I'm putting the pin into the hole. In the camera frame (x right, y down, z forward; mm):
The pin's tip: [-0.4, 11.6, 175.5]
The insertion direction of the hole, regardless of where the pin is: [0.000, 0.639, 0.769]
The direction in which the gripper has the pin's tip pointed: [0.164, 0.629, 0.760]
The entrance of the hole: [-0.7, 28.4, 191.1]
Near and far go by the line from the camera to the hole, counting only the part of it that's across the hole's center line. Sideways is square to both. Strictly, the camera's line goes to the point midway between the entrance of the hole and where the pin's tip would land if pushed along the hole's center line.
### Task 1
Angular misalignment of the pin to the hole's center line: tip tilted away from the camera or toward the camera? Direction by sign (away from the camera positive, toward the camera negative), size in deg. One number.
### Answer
0
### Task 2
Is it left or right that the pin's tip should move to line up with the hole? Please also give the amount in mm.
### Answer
0 mm
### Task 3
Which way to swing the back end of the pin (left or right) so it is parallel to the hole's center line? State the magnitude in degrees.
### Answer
Right, 9 deg
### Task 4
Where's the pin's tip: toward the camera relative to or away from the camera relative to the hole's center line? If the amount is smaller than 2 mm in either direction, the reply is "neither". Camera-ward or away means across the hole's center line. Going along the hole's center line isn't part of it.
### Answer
Away
